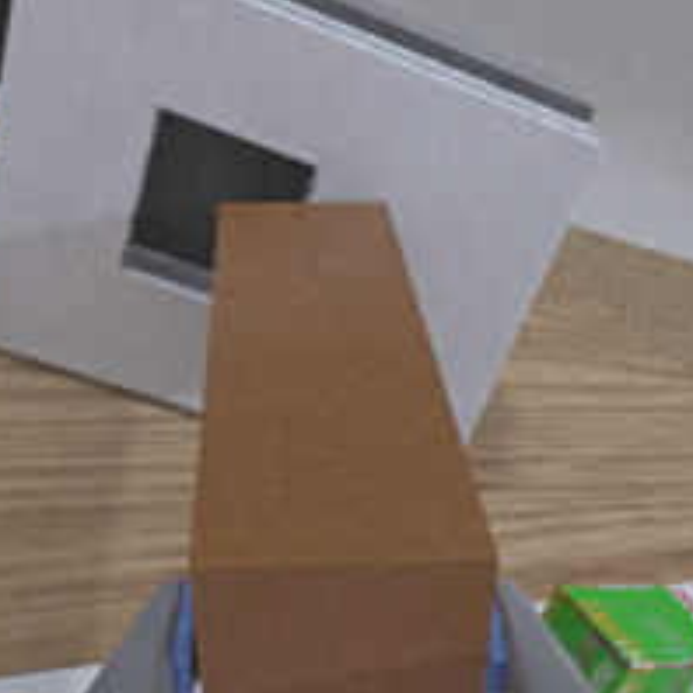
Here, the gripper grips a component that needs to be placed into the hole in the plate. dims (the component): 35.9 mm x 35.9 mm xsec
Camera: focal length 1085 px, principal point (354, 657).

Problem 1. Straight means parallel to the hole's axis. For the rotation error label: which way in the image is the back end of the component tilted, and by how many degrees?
Right, 3°

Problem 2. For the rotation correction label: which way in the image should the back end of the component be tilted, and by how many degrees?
Left, 3°

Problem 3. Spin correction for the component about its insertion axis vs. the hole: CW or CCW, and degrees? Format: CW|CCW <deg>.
CW 19

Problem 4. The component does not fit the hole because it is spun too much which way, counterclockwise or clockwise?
counterclockwise

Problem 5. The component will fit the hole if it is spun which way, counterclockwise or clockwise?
clockwise

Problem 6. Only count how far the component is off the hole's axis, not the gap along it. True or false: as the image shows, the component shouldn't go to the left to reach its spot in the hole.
False

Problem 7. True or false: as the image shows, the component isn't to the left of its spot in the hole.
True

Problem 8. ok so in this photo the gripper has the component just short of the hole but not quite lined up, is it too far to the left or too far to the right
too far to the right

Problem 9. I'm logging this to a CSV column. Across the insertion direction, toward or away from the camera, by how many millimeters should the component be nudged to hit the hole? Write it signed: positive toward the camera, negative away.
9.0
